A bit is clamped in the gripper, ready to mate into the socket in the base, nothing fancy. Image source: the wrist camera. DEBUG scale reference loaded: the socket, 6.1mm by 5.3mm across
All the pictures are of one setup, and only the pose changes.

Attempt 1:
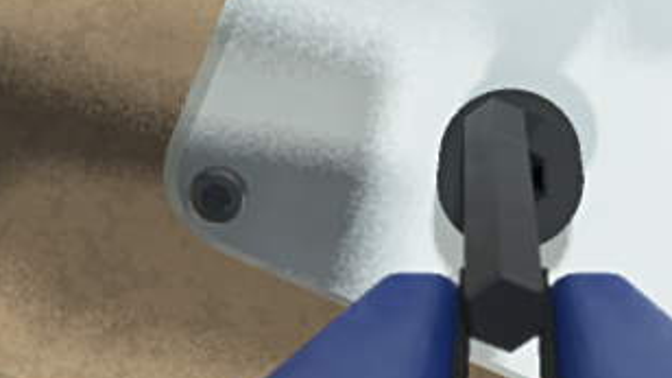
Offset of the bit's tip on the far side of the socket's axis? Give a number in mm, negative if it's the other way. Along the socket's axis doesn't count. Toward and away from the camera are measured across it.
-4.4

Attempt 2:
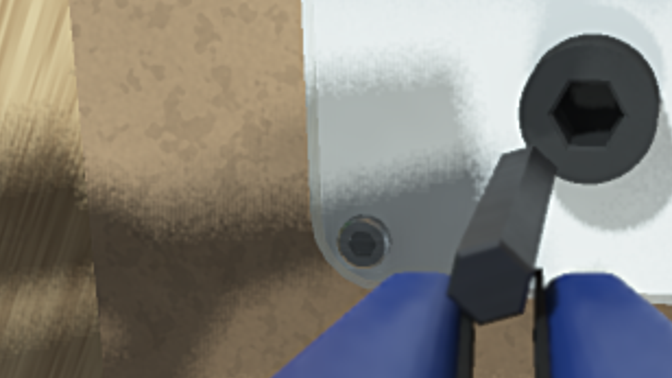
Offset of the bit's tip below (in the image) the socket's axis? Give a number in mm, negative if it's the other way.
3.2
